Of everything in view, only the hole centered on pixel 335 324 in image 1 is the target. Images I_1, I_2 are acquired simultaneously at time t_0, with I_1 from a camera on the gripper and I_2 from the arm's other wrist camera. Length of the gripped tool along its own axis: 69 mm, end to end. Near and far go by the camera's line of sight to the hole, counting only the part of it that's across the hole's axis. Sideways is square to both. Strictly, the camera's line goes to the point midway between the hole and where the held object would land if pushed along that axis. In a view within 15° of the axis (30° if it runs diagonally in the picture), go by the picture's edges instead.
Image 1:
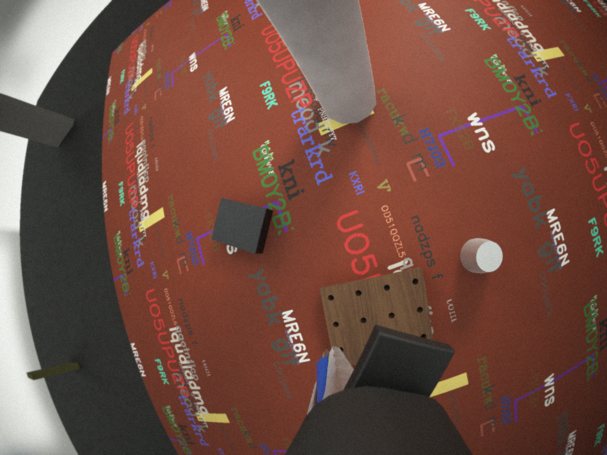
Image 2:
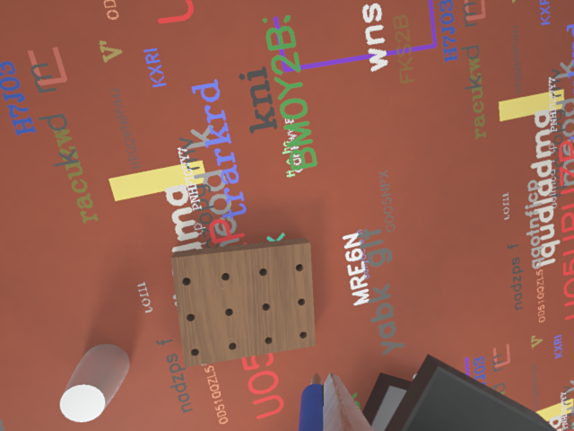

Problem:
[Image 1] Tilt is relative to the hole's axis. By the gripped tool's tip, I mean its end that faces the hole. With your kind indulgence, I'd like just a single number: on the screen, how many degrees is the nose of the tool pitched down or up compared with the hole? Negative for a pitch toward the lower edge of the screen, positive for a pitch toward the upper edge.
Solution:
+6°
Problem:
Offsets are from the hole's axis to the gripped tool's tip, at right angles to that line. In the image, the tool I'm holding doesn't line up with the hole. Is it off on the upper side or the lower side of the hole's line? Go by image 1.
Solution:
upper
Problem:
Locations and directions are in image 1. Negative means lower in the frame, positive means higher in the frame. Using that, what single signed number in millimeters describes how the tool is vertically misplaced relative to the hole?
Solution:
+5.4 mm
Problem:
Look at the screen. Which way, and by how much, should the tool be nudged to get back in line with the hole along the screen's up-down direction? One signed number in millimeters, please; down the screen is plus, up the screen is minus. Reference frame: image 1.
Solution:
+5.4 mm
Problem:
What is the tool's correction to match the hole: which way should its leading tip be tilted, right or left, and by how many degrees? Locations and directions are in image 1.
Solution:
Right, 17 degrees
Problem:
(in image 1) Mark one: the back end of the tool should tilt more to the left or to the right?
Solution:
left
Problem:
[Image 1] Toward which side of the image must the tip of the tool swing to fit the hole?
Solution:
Right
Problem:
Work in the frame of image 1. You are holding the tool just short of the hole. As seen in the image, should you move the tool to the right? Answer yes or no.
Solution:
No
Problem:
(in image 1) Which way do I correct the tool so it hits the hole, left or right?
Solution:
left
